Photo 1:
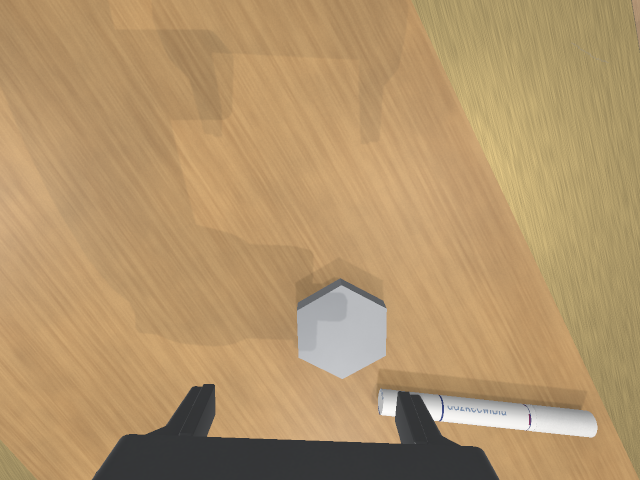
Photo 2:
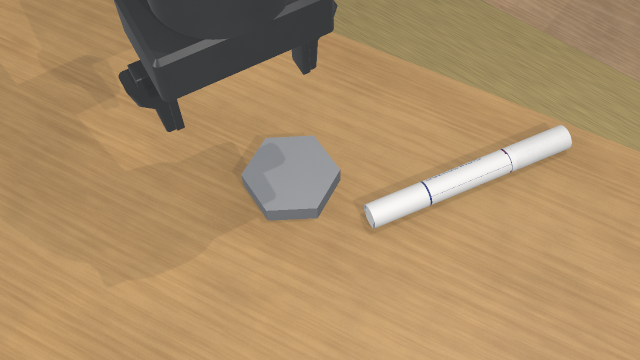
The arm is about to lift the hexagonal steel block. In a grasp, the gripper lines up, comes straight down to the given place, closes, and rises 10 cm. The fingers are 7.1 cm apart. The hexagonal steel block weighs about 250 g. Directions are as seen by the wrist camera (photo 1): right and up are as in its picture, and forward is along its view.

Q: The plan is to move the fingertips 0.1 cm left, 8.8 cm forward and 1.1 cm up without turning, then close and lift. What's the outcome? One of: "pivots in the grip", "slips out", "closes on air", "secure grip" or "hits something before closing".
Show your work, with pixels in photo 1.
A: Open fingertips: (252, 323) and (366, 327)
Their height above the table: 0.6 cm
Way in: a finger hits the hexagonal steel block at (374, 322).
Answer: hits something before closing

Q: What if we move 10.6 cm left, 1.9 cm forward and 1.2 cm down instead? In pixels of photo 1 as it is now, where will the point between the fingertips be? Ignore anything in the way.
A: (68, 411)

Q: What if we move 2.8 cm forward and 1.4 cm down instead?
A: (308, 405)
